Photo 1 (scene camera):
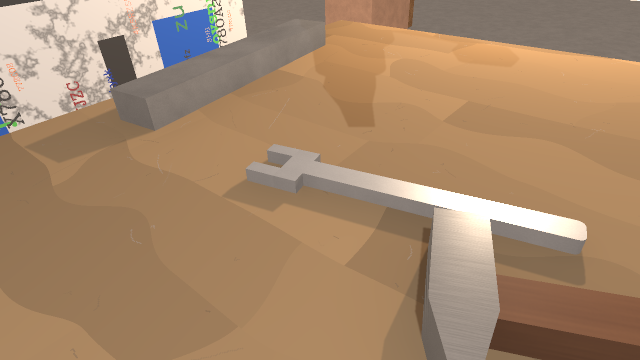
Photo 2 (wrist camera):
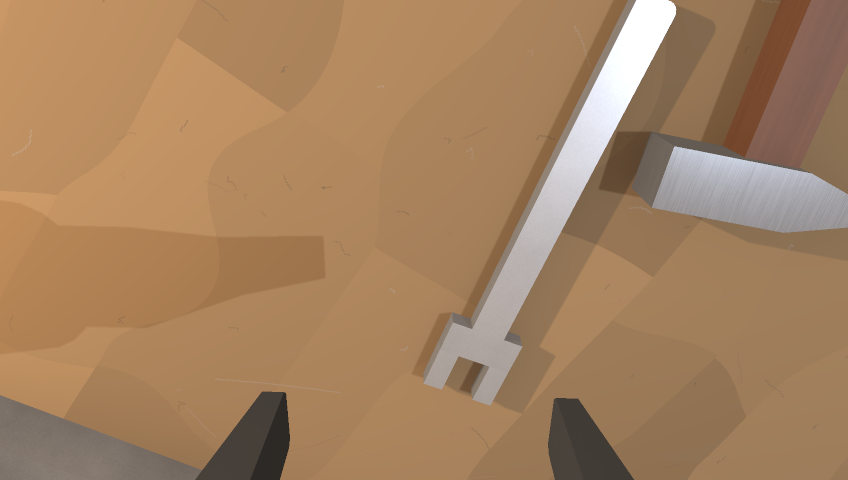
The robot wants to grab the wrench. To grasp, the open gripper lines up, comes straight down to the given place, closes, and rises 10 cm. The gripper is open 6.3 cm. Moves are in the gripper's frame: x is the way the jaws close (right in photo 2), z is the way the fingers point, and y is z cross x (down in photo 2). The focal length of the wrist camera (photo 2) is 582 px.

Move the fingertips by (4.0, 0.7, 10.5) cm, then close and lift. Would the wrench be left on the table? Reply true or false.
false

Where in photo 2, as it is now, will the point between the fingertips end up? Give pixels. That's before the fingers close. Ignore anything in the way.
(521, 262)
